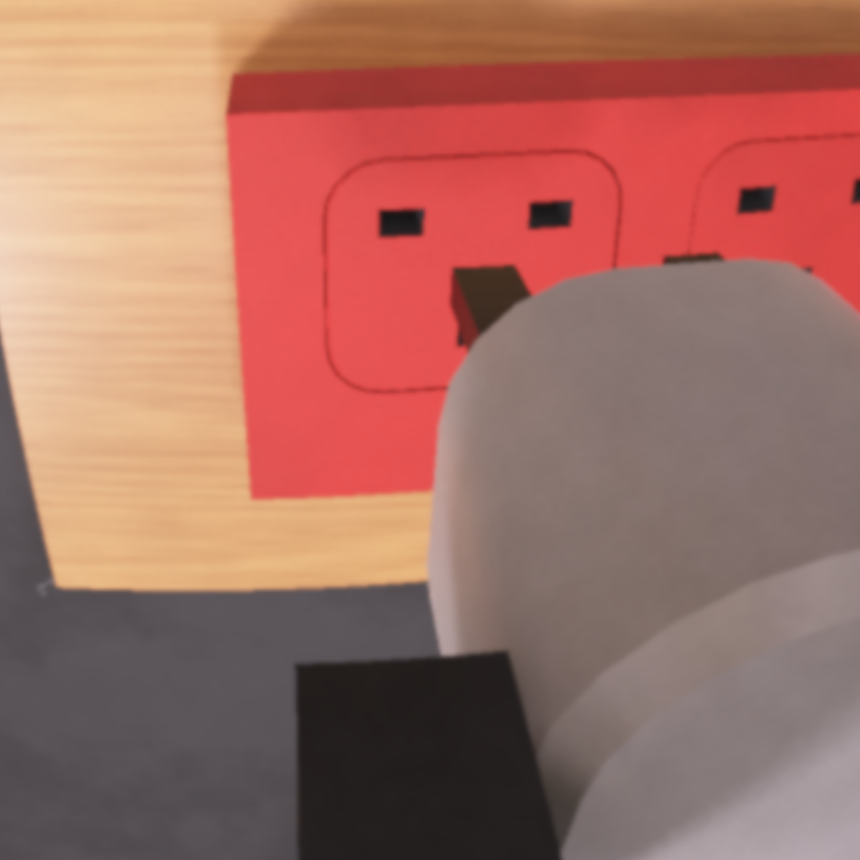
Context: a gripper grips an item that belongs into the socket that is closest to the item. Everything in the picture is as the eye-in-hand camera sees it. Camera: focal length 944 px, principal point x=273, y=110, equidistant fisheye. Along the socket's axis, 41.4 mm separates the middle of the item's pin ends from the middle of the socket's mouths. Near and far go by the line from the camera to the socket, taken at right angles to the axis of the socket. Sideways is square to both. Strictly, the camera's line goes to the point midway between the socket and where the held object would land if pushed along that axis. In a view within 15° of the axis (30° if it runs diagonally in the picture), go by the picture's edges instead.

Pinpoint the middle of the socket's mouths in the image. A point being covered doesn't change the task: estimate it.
x=474, y=278
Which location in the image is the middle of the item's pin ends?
x=577, y=358
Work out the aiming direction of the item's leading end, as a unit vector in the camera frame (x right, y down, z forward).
[0.00, -0.27, 0.96]
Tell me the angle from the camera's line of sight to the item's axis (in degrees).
36 deg
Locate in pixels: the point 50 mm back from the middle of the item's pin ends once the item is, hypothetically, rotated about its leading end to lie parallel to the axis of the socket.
x=772, y=748
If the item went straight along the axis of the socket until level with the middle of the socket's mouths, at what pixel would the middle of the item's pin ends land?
x=494, y=205
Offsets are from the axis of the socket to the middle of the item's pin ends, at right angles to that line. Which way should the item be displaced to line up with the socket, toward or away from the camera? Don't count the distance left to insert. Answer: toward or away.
away
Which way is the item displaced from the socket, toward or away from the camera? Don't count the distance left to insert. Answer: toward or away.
toward
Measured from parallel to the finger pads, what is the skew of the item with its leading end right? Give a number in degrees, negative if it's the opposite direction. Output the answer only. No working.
0
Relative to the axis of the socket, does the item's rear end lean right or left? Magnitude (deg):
Right, 1 deg
